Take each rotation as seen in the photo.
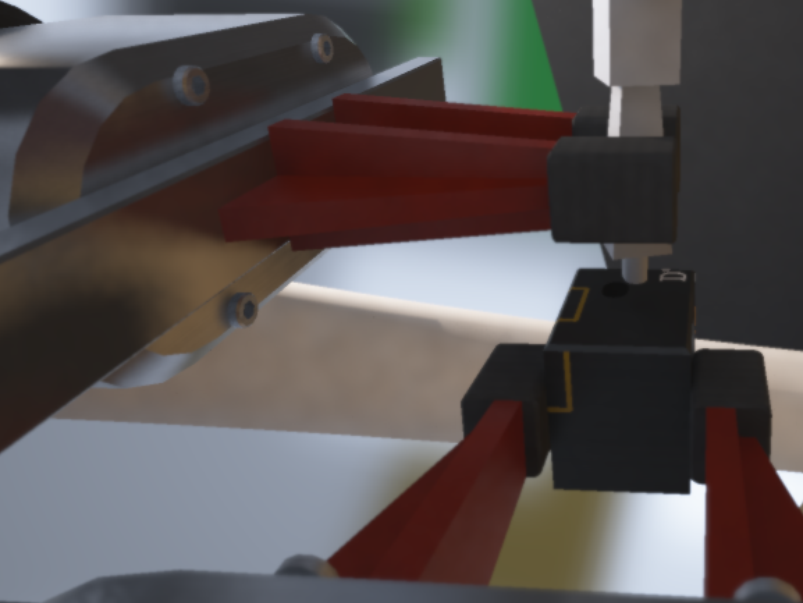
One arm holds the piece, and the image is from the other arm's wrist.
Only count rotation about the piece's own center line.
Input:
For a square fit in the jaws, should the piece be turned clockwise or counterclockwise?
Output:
Clockwise
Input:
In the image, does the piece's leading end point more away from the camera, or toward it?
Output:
Away
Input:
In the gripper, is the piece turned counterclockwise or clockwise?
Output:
Counterclockwise
